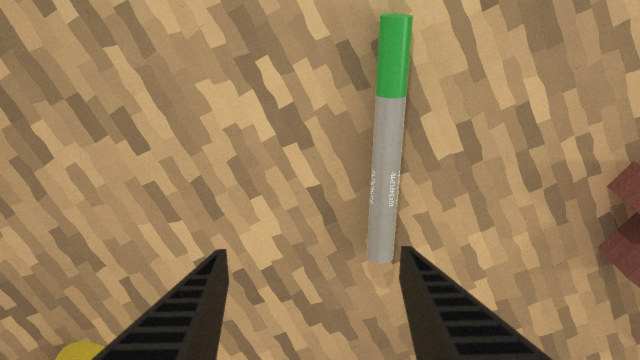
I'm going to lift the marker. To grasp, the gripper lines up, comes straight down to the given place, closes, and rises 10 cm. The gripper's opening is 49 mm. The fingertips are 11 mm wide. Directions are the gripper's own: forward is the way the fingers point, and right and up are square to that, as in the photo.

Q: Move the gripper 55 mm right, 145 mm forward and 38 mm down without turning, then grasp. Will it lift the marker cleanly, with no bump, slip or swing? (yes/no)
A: yes

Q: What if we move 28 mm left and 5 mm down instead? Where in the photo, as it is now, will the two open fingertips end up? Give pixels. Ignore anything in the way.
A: (132, 283) and (303, 280)

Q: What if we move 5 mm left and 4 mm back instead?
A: (206, 273) and (383, 270)
